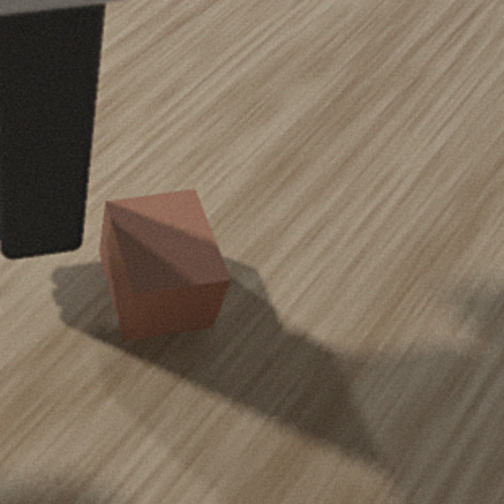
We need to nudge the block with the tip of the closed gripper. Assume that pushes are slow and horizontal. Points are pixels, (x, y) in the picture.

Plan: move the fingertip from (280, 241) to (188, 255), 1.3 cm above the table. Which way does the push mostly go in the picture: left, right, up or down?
left

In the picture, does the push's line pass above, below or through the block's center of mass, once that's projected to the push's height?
Through it

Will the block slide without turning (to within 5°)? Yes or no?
Yes
